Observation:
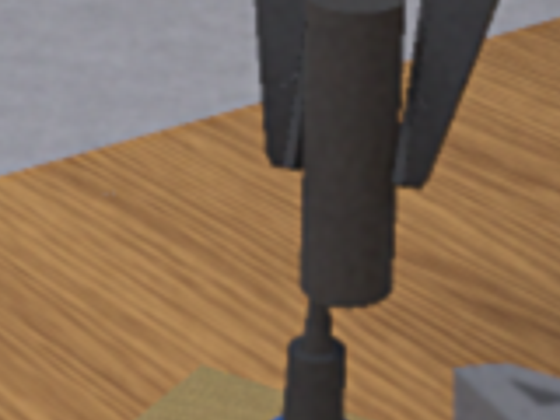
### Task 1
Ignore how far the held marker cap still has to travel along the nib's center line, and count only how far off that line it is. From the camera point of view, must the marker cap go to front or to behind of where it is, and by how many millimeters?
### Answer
To behind, 7 mm
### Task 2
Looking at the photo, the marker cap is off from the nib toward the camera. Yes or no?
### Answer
Yes
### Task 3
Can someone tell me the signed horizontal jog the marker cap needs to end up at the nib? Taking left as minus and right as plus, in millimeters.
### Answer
-4 mm
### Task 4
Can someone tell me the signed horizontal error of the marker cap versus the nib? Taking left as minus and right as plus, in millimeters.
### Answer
+4 mm
